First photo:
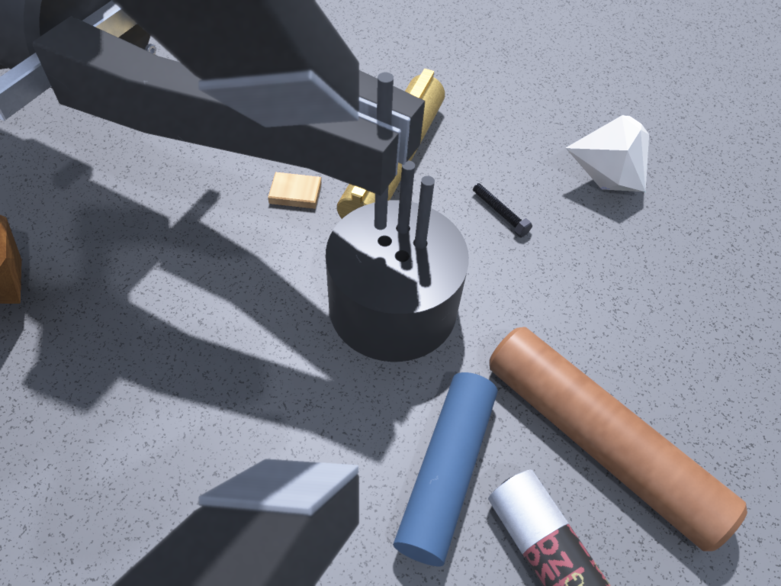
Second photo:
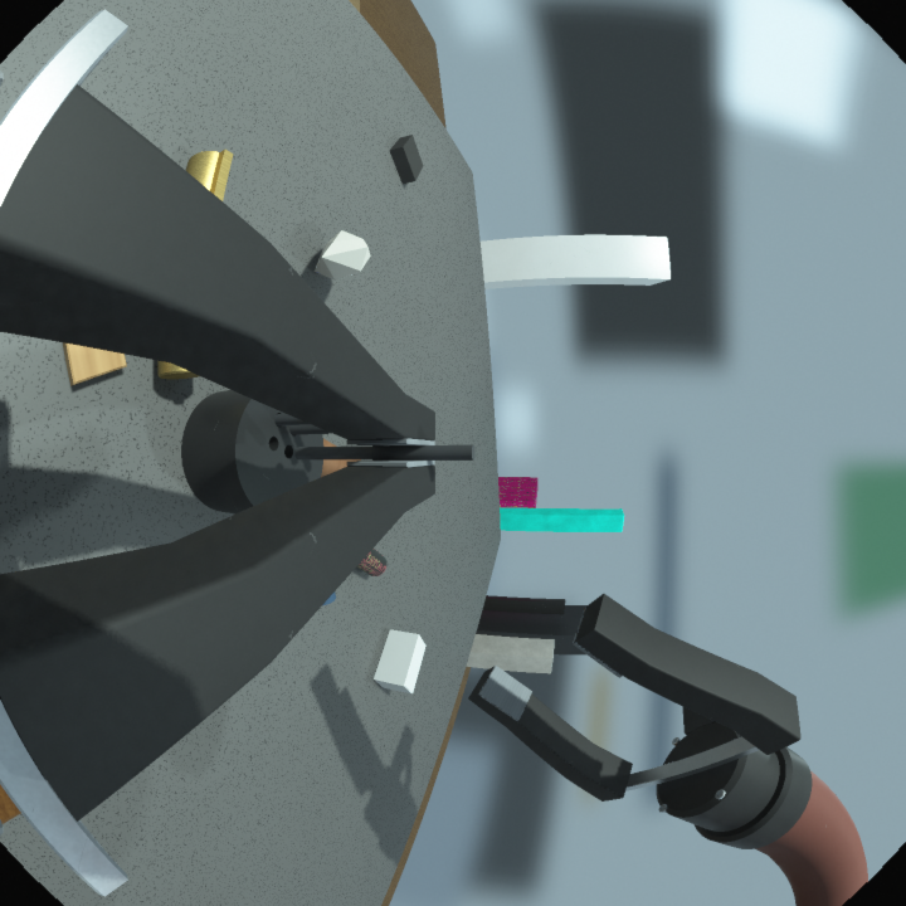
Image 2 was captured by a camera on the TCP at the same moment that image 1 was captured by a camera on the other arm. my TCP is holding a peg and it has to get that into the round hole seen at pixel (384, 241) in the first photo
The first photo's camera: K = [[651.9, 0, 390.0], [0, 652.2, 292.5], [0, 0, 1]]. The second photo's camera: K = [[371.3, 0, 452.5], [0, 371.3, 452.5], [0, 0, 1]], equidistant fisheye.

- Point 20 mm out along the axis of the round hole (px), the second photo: (314, 442)
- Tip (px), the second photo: (298, 453)
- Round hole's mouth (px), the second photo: (273, 443)
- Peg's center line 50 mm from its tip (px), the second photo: (428, 452)
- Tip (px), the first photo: (380, 225)
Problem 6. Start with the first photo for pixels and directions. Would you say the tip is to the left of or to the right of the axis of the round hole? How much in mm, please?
Left, 1.9 mm
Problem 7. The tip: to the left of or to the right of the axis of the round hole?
Left
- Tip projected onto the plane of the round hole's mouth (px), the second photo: (273, 453)
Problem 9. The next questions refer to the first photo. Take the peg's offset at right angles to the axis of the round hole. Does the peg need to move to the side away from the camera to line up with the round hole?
Yes
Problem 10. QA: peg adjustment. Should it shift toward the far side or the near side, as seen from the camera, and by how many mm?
Far side, 3.2 mm
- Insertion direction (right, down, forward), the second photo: [-0.96, 0.00, 0.26]
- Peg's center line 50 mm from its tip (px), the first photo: (384, 116)
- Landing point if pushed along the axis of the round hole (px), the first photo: (379, 247)
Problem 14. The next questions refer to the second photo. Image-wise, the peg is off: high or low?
Low
